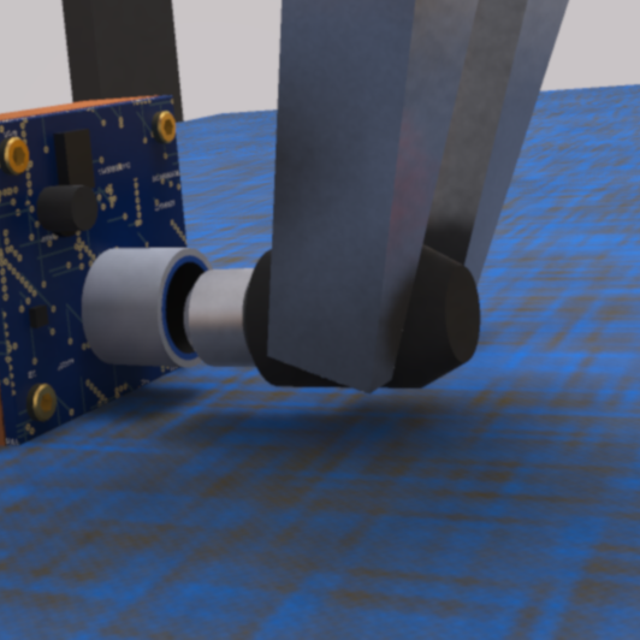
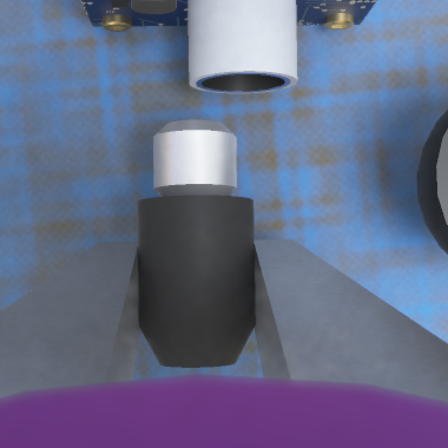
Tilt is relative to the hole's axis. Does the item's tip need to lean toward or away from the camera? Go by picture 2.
It needs to lean toward the camera.
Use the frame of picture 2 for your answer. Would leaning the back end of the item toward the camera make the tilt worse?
Yes
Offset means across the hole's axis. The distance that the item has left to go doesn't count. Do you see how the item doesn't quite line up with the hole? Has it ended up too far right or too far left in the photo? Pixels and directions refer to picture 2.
It's ended up too far left.
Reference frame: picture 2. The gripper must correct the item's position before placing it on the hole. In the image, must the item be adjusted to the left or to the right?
To the right
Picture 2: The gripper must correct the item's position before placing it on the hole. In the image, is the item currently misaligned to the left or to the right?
To the left
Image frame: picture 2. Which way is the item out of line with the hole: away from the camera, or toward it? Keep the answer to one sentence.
It is out of line toward the camera.
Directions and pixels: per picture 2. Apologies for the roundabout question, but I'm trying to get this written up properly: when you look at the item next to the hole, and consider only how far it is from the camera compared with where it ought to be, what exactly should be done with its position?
Move it farther from the camera
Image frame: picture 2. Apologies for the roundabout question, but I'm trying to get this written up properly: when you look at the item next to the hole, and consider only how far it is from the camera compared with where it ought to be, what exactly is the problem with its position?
It's too close to the camera
